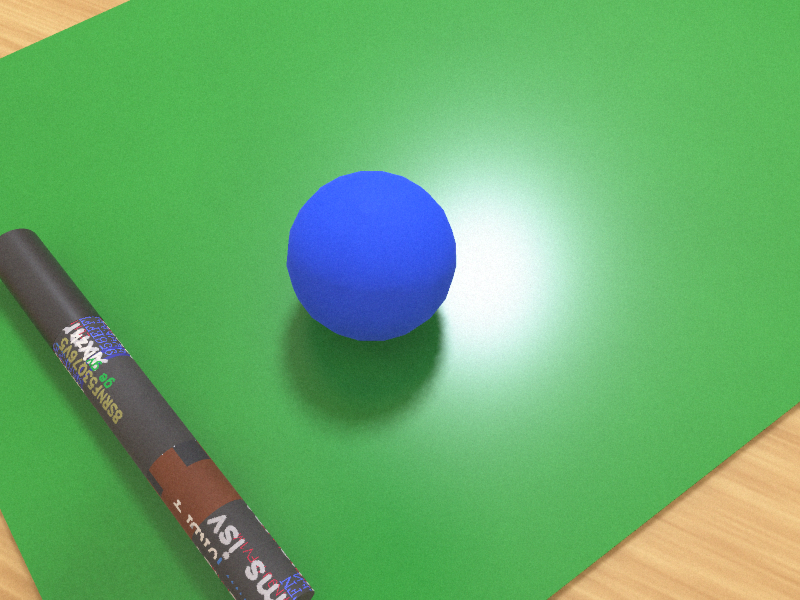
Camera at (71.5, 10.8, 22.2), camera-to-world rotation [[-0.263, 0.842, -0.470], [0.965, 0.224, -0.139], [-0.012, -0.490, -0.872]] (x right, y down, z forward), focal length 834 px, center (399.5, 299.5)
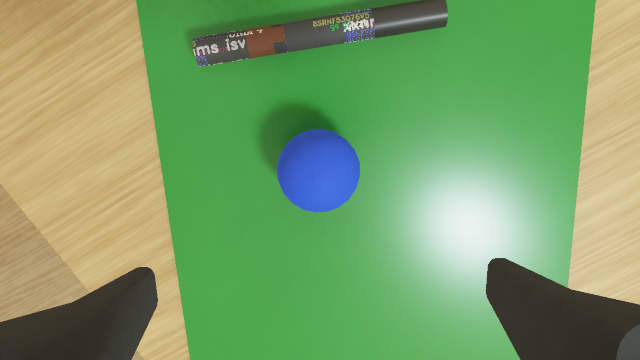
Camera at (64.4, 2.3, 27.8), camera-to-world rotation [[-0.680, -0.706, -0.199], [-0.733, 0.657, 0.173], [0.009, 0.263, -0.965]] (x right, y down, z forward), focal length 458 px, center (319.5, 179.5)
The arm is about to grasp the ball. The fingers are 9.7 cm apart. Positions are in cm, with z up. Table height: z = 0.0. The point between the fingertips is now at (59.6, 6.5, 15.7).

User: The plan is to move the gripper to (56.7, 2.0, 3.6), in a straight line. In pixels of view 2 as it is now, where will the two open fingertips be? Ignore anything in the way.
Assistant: (328, 161) and (506, 157)

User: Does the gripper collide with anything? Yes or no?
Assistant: Yes
